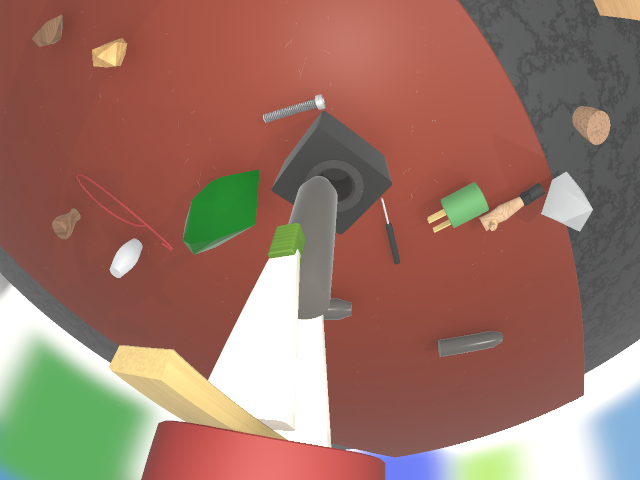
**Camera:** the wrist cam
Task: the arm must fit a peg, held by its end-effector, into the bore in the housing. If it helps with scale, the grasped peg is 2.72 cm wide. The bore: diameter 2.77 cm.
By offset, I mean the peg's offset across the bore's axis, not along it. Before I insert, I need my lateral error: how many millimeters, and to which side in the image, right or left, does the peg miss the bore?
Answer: 11 mm, left
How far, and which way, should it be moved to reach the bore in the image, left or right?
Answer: 11 mm right
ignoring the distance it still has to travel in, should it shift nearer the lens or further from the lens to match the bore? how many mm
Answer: further from the lens, 3 mm
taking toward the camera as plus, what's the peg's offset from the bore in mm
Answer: +3 mm
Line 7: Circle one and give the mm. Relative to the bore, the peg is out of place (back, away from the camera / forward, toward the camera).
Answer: Forward, toward the camera, 3 mm
